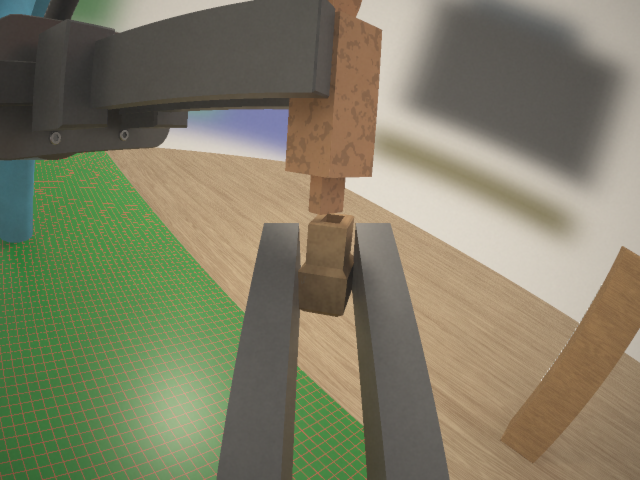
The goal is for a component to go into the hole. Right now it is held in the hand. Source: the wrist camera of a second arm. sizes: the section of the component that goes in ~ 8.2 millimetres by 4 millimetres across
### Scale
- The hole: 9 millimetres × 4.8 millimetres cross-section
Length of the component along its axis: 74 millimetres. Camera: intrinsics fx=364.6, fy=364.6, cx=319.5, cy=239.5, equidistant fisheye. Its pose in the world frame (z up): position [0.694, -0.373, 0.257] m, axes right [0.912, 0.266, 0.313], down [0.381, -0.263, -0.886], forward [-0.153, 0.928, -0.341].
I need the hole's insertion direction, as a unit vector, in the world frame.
[0.25, 0.00, -0.97]
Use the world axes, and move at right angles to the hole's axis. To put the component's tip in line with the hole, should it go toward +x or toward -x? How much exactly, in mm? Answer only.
+x, 1.6 mm
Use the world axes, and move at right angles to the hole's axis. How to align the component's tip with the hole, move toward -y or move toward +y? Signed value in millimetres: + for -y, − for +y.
-1.2
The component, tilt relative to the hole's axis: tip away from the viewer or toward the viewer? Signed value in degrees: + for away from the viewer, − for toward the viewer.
-2
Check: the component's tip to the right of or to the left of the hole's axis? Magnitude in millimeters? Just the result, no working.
Left, 1.9 mm
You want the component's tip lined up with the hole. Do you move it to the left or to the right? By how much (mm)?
Right, 1.9 mm
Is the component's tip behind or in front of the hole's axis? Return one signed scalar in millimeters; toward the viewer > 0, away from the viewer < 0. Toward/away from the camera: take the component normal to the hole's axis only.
0.8
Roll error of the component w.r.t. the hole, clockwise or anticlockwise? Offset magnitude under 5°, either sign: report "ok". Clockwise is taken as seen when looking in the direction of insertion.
Clockwise
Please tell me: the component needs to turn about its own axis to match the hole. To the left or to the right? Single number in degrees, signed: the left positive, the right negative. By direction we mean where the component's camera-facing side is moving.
-33
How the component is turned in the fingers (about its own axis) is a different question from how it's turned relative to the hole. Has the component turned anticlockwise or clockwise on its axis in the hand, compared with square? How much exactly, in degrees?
Clockwise, 25°
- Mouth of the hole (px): (332, 218)
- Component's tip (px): (325, 212)
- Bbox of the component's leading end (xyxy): [309, 209, 342, 215]
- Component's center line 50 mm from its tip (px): (339, 15)
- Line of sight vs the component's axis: 79°
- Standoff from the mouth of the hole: 1.7 mm
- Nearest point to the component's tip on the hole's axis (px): (333, 212)
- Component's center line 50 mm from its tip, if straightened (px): (342, 13)
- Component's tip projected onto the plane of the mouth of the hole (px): (325, 218)
